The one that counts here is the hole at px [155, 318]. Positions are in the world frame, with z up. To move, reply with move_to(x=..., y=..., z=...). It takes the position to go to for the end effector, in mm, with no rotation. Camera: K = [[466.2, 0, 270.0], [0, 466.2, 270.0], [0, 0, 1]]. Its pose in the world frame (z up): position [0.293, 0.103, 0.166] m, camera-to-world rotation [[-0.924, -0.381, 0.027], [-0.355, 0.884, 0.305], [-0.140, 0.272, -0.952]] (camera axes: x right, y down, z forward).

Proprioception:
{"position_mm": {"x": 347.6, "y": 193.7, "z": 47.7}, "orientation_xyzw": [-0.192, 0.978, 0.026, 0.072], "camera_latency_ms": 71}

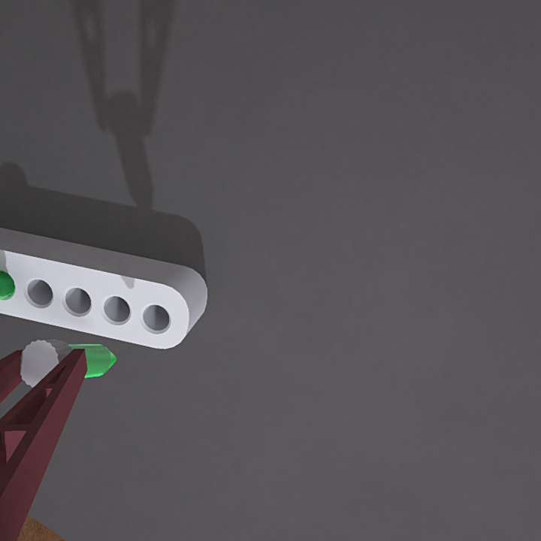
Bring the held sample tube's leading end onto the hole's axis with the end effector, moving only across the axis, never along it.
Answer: move_to(x=343.3, y=184.8, z=47.7)
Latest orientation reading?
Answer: [-0.192, 0.978, 0.026, 0.072]
